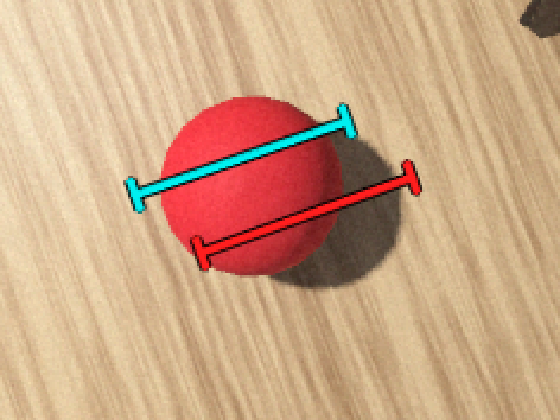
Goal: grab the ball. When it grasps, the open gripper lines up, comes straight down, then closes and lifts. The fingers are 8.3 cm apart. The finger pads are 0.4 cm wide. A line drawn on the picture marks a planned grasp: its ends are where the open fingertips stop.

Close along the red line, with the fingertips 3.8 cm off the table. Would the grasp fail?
Yes
